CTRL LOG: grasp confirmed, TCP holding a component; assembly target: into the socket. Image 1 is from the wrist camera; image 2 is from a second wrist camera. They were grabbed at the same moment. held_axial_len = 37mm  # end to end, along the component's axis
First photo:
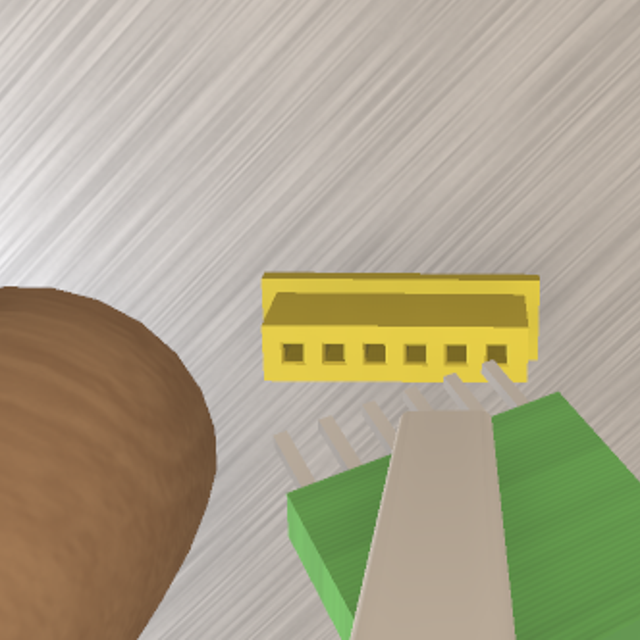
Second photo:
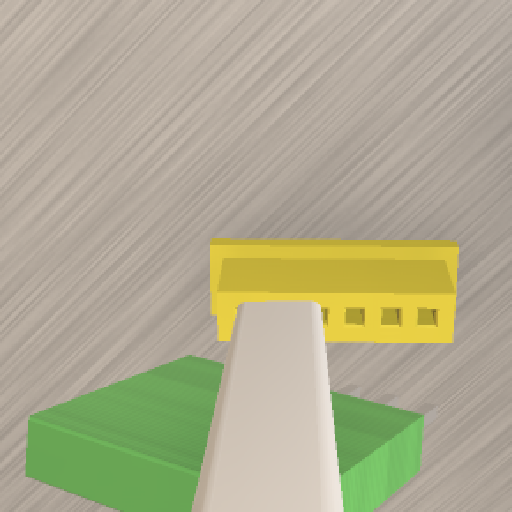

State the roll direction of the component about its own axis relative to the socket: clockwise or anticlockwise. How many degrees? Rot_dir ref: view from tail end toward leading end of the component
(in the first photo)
anticlockwise, 1°
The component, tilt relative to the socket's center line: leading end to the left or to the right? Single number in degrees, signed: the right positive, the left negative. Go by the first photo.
-32
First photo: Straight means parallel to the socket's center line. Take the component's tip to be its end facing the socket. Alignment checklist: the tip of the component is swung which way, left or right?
left
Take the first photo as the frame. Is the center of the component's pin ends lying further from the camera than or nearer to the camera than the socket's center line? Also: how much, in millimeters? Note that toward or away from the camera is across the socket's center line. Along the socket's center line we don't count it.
nearer, 1.4 mm
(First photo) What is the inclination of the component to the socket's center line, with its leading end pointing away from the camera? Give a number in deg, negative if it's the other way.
-12
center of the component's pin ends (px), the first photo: (389, 400)
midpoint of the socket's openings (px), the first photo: (395, 354)
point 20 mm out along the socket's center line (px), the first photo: (381, 437)
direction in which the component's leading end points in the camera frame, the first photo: [-0.51, -0.48, 0.71]
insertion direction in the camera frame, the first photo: [-0.01, -0.28, 0.96]
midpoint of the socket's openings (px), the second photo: (336, 317)
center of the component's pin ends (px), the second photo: (336, 386)
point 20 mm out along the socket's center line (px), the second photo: (341, 403)
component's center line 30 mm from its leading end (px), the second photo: (191, 466)
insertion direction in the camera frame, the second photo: [-0.01, -0.28, 0.96]
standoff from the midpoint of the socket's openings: 14.4 mm
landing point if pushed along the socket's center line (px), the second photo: (333, 326)
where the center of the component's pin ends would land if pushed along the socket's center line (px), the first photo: (398, 344)
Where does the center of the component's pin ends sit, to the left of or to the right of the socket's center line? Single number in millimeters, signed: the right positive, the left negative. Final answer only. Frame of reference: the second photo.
-0.4
